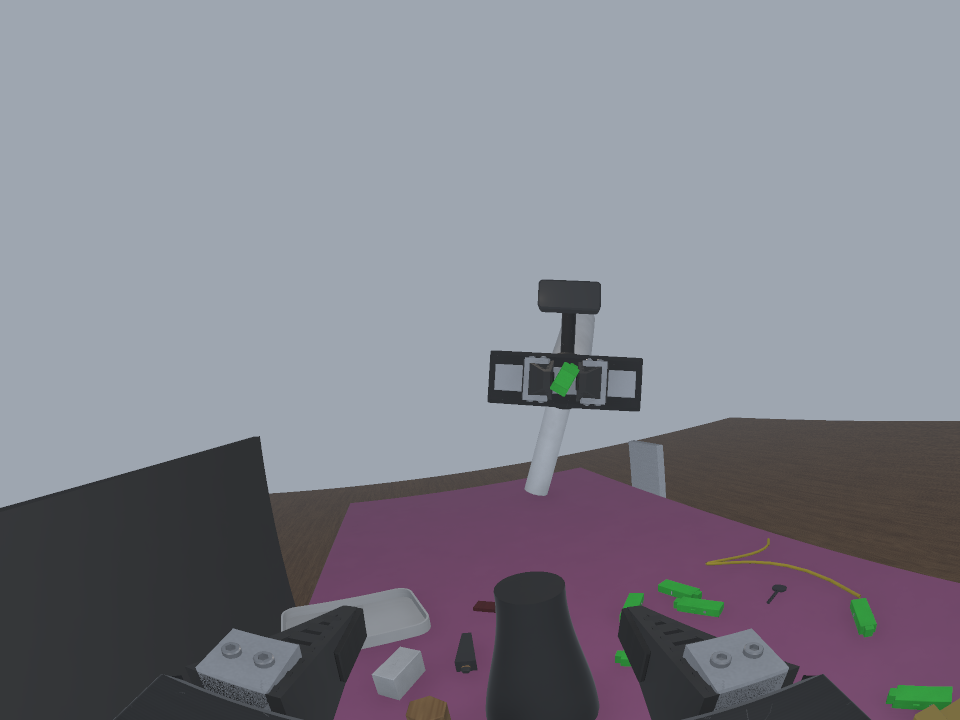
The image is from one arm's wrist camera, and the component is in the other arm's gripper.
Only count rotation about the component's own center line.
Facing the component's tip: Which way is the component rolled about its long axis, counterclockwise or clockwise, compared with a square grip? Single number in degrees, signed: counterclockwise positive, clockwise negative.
-26.7
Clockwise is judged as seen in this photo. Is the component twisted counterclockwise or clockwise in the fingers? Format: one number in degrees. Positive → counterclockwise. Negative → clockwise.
-26.7
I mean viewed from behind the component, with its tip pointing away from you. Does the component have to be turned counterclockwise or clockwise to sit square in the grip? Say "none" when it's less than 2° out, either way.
Clockwise
